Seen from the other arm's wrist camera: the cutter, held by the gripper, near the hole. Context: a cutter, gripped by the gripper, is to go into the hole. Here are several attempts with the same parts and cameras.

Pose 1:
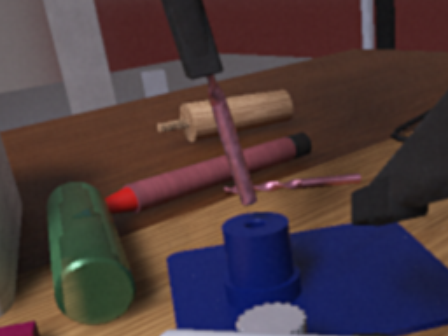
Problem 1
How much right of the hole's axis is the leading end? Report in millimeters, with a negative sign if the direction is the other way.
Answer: -0.8
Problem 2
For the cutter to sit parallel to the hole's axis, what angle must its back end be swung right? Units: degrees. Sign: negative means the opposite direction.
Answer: 10

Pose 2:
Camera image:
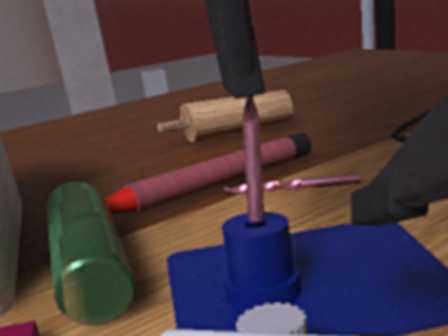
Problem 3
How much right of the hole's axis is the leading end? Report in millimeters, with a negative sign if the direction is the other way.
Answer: 0.5
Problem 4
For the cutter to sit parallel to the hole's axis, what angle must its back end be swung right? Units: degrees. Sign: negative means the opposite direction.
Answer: -4

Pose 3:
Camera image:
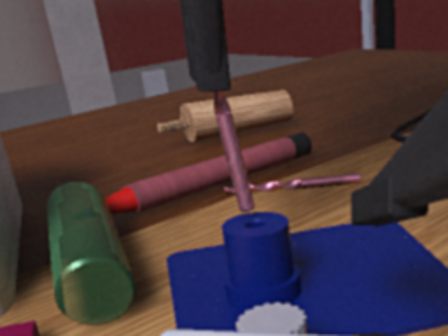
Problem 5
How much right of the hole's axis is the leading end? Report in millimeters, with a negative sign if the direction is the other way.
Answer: -1.8
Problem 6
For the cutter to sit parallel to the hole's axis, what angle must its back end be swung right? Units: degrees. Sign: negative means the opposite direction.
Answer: 6

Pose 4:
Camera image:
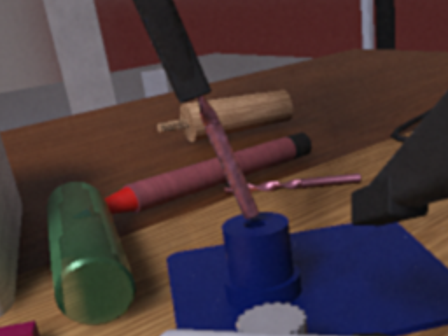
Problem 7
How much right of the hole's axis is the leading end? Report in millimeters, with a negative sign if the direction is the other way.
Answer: -0.6
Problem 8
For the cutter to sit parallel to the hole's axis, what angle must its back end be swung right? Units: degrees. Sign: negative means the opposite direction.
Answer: 15

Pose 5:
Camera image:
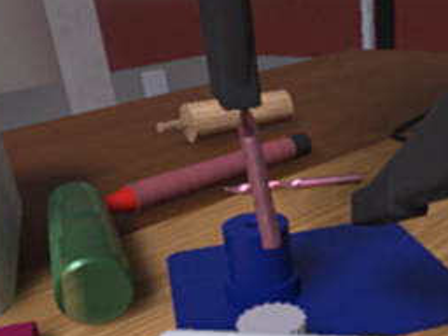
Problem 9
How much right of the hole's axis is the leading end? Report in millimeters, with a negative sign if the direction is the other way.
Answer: 4.3
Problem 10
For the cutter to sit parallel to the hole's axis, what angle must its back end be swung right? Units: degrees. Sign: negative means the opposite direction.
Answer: 5

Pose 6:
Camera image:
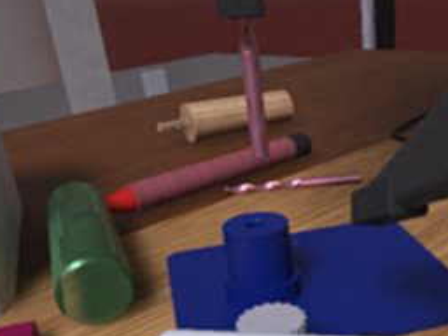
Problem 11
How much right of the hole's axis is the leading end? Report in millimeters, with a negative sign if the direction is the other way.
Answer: 4.4
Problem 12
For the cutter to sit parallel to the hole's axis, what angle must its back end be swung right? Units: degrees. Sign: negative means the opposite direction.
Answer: 0

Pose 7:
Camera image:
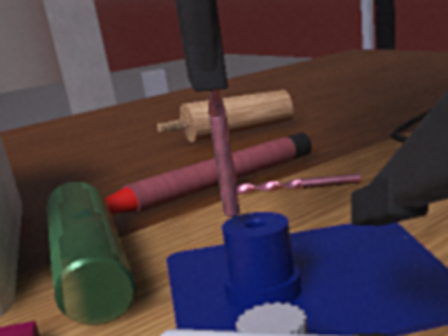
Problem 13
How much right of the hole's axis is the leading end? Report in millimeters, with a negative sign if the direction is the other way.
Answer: -6.7
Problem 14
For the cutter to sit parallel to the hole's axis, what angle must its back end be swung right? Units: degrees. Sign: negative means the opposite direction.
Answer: 0

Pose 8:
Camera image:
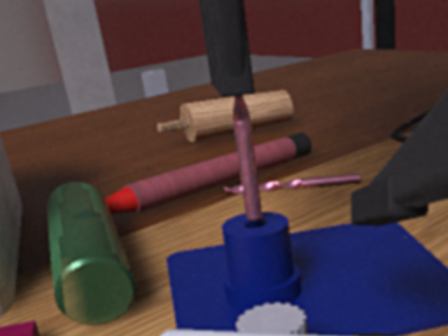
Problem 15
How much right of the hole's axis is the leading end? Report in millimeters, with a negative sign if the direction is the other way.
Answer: 0.0
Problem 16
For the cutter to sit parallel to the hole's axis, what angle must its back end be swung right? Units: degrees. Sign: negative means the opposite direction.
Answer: 0
